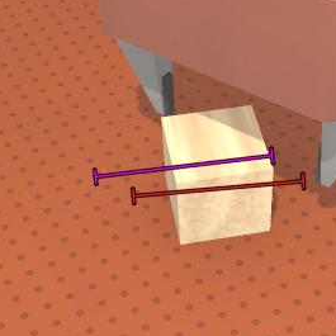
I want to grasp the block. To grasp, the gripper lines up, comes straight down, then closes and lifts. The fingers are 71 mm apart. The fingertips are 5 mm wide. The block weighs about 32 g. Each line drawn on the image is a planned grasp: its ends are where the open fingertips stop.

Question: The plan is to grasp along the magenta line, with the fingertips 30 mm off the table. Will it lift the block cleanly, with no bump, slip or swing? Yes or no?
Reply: Yes
